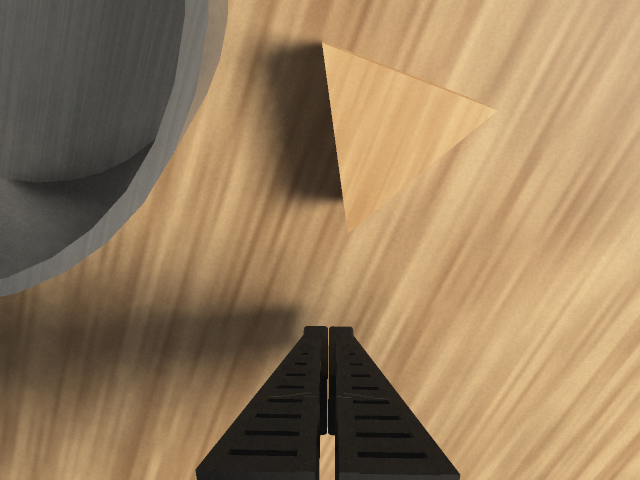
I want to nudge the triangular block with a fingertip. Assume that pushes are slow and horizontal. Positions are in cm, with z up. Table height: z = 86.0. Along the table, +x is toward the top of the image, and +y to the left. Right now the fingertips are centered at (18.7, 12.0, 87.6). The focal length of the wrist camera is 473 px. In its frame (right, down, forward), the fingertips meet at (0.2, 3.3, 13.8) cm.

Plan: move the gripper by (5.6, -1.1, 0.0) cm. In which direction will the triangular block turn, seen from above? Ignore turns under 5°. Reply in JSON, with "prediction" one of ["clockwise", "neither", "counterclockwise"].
{"prediction": "clockwise"}
